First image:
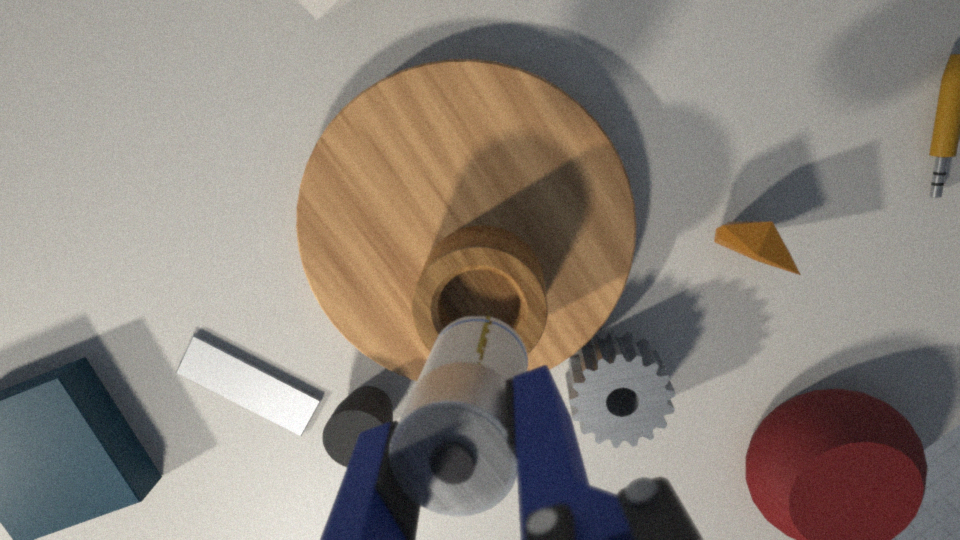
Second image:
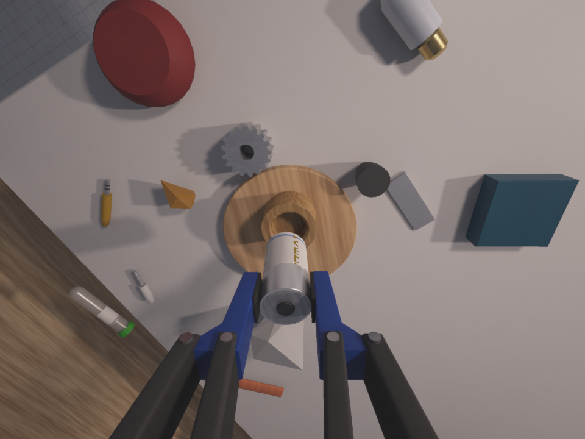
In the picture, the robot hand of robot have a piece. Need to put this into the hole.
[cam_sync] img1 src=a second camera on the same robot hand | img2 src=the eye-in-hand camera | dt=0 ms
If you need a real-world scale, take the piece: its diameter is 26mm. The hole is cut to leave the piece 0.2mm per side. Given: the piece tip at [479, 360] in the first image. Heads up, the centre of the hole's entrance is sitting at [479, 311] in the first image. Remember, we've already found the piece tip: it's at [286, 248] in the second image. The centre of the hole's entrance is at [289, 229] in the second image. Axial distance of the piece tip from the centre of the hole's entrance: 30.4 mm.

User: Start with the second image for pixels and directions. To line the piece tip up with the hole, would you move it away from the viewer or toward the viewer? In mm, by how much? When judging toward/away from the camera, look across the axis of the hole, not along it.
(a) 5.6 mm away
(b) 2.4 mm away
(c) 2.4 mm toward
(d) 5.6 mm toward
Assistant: b
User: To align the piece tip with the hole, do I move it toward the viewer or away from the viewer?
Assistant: away
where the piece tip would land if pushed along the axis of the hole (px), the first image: [484, 317]
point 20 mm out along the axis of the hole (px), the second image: [288, 243]
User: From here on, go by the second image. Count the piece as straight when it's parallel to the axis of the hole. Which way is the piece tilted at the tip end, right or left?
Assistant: Left
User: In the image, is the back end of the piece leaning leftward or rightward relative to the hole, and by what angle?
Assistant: Rightward, 3°
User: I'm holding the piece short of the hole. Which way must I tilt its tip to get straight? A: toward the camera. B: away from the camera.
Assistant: B
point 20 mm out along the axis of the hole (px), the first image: [475, 337]
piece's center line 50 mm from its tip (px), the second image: [285, 307]
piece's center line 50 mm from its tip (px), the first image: [452, 461]
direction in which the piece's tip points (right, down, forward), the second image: [-0.02, -0.50, 0.87]
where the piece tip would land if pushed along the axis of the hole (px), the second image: [287, 226]
